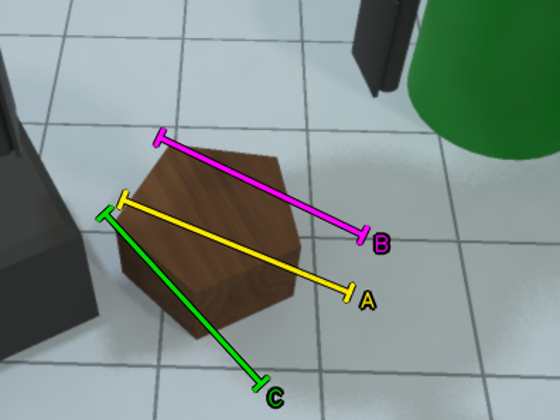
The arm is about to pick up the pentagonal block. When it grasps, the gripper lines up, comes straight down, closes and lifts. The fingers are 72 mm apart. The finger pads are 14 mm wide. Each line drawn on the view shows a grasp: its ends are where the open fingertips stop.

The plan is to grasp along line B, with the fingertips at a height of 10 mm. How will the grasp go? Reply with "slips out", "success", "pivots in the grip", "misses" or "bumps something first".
slips out
